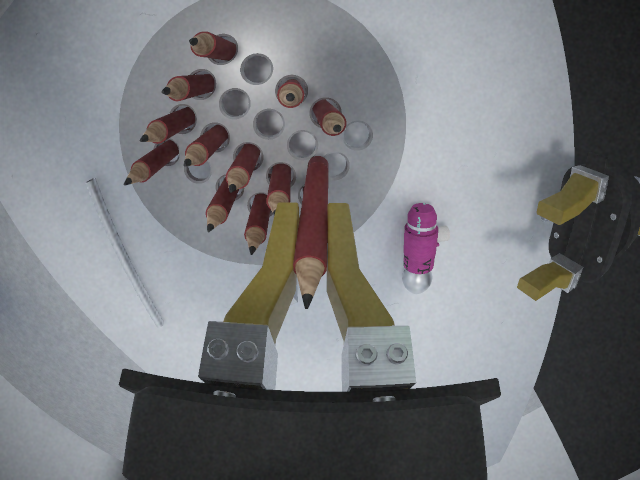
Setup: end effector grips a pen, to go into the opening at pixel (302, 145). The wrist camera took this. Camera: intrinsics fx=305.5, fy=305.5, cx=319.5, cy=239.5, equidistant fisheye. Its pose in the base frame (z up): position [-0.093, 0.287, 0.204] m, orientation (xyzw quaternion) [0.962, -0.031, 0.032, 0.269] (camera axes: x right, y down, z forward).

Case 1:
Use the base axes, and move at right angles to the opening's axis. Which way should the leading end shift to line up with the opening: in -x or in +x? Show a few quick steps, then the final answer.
Move right ≈ -6.3 mm, along [0.99, 0.12, 0.00]
Move away from the camera ≈ -10.5 mm, along [0.12, -0.99, 0.00]
x: -6.3 × 0.99 + -10.5 × 0.12 = -7.5 mm
Answer: -x
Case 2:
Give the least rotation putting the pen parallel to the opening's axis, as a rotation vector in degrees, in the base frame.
[-8, 7, 0]
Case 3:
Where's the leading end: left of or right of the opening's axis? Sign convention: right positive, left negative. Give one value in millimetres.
6.3
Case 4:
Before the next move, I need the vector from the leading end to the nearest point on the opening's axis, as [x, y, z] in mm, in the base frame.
[-7.5, 9.6, 0.0]
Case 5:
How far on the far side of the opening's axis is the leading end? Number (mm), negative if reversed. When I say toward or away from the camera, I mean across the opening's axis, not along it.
10.5
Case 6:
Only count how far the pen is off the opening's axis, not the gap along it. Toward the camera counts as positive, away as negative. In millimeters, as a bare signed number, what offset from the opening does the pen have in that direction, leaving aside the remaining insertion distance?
-10.5
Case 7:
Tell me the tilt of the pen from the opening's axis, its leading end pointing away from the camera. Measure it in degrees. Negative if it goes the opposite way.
-7
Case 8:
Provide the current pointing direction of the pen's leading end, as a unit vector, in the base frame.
[0.11, 0.13, -0.98]
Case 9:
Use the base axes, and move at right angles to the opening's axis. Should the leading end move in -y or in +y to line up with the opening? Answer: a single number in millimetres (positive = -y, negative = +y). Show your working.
Move right ≈ -6.3 mm, along [0.99, 0.12, 0.00]
Move away from the camera ≈ -10.5 mm, along [0.12, -0.99, 0.00]
y: -6.3 × 0.12 + -10.5 × -0.99 = 9.6 mm
Answer: -9.6
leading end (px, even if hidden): x=318, y=164
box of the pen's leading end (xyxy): [309, 156, 326, 171]
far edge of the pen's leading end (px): x=319, y=171
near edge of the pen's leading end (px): x=316, y=156
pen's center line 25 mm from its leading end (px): x=316, y=187
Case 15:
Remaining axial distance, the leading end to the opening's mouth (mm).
Hard to tell when looking along the axis: roughly 0 to 16 mm. A look from the side would help.
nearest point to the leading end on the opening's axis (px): x=302, y=147
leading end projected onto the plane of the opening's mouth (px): x=317, y=161
